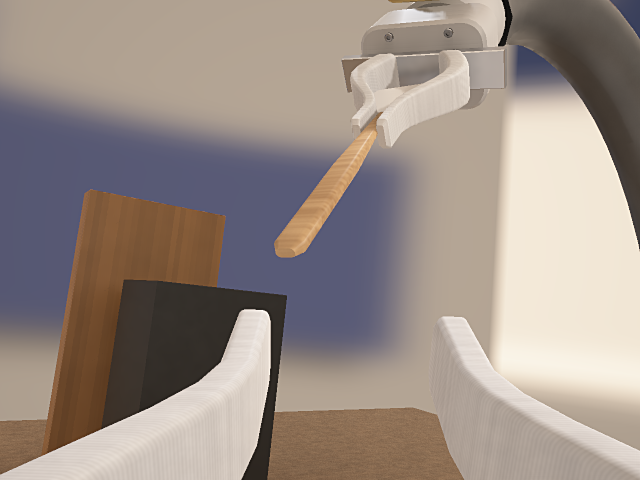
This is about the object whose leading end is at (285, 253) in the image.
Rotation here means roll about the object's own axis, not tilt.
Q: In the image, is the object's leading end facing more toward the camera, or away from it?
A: toward
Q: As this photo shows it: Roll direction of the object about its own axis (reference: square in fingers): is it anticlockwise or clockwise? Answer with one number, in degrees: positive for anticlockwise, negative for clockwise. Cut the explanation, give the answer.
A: 5
